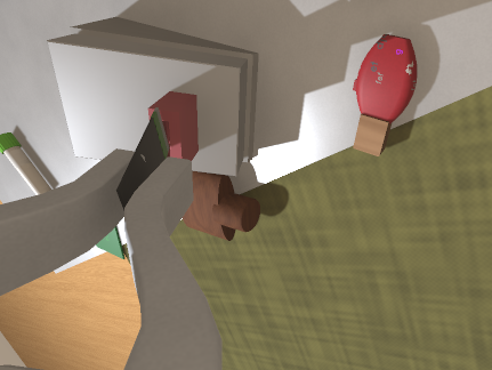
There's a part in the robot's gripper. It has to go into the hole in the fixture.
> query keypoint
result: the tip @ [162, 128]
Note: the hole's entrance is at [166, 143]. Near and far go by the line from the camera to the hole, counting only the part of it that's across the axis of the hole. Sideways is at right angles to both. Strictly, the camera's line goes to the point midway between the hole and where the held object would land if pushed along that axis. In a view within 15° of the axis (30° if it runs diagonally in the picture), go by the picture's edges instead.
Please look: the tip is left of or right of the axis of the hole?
left
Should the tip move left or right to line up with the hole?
right
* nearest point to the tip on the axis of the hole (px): [166, 143]
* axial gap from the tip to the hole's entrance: 0.0003 m
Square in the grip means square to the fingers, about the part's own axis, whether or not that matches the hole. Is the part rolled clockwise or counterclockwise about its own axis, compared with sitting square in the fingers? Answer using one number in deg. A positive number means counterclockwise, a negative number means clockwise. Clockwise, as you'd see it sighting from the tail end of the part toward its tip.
10.5
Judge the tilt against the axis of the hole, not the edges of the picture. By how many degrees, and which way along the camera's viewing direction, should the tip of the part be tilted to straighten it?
10.6° toward the camera
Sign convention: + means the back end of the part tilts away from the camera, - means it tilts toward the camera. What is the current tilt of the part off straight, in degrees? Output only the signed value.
-10.6
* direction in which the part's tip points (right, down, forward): [-0.24, -0.49, 0.84]
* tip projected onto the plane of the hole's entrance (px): [162, 128]
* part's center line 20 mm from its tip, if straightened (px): [136, 153]
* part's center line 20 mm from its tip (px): [153, 152]
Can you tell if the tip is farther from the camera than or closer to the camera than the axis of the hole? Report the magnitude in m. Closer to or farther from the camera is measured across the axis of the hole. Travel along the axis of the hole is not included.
0.0038 m closer
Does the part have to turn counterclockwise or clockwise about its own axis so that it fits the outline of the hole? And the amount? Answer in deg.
10.1 deg clockwise
